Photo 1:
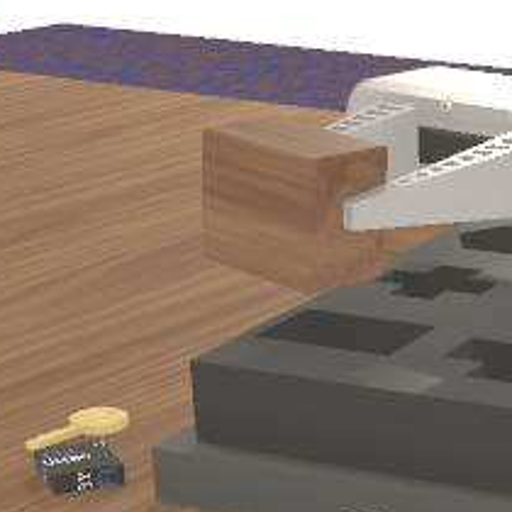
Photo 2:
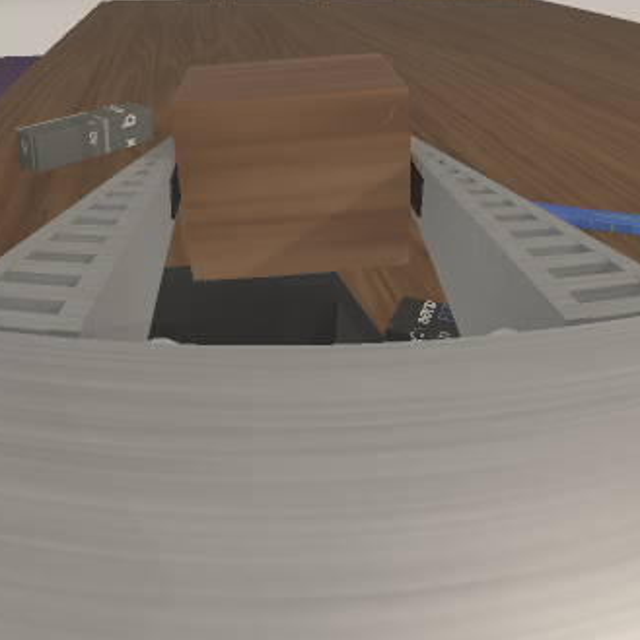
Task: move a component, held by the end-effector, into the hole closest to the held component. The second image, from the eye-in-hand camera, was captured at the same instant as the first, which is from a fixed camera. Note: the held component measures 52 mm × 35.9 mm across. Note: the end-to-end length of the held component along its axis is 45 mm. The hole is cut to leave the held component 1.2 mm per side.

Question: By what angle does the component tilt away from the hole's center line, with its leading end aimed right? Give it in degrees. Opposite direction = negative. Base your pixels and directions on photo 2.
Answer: 4
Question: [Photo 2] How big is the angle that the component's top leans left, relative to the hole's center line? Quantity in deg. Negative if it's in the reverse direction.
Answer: 4
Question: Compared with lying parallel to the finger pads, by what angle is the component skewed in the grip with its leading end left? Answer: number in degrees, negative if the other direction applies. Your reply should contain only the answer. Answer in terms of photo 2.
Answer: -5
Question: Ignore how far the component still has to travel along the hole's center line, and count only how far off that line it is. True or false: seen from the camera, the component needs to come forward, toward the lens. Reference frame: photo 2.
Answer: True
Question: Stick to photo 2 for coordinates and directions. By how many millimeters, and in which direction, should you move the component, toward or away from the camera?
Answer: 17 mm toward the camera
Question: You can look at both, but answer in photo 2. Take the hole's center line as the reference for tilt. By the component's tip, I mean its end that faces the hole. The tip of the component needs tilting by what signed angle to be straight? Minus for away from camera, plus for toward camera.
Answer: +2°
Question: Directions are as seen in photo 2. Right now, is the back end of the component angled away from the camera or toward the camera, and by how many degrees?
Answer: Toward the camera, 2 degrees
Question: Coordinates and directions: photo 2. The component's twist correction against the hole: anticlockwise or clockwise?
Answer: The twist correction is anticlockwise.
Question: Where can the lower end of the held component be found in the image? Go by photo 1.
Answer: (291,267)
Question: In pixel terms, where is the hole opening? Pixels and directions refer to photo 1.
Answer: (346,331)
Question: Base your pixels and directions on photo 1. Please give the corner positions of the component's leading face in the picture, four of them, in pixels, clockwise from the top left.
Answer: (205,258), (275,242), (378,276), (309,294)
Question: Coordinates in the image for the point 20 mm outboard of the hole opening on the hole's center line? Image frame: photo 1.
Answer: (343,276)
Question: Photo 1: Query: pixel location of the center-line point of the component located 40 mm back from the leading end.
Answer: (294,151)
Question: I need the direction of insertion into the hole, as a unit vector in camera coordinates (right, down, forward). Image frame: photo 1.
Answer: [0.00, 0.89, 0.45]
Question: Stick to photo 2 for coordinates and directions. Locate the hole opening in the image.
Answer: (263,353)
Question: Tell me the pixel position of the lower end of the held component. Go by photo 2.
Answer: (298,240)
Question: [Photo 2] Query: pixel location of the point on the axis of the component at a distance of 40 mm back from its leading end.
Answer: (288,95)
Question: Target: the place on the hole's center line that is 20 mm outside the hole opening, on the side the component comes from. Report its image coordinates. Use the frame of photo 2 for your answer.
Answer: (263,288)
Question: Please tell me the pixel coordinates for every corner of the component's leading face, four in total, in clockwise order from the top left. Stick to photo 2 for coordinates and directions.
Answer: (208,217), (382,204), (405,264), (197,280)
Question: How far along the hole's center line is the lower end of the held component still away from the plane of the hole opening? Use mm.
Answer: 25 mm
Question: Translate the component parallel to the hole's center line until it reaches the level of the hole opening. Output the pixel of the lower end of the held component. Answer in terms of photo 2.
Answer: (296,318)
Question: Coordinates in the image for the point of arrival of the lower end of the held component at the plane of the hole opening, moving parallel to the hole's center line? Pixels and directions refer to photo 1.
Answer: (295,337)
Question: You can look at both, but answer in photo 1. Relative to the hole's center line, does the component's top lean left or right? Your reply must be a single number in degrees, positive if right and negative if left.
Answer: 4
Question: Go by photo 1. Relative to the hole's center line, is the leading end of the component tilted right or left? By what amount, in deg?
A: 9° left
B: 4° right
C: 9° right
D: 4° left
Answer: D
